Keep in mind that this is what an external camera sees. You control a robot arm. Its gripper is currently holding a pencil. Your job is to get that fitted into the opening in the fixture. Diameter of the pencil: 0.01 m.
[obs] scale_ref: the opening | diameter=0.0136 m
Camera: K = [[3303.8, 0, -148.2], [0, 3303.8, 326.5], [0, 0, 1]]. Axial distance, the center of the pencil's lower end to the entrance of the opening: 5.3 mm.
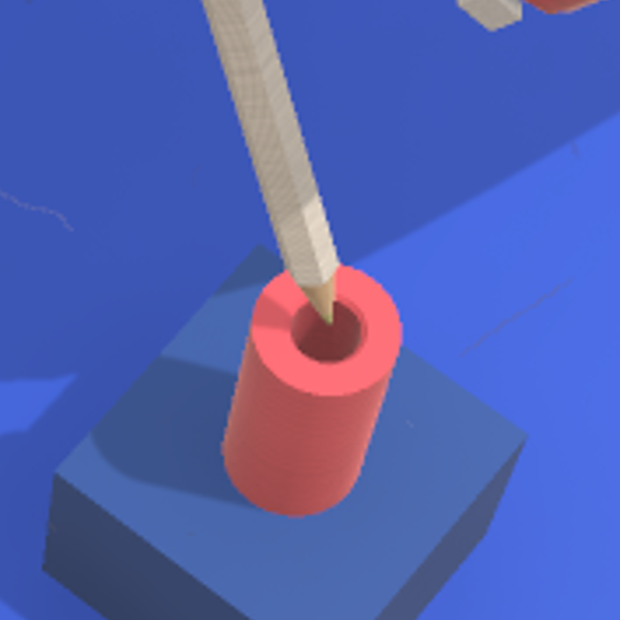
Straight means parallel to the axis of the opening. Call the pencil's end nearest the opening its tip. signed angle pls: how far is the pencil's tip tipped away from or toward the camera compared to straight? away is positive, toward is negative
-7°

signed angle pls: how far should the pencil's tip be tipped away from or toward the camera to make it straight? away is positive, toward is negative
+7°
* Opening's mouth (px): (326, 328)
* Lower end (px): (329, 322)
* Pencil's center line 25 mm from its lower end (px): (304, 239)
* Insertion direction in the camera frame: [0.00, 0.45, 0.89]
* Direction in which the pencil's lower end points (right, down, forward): [0.29, 0.61, 0.74]
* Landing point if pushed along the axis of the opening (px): (325, 334)
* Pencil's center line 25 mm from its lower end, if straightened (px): (346, 260)
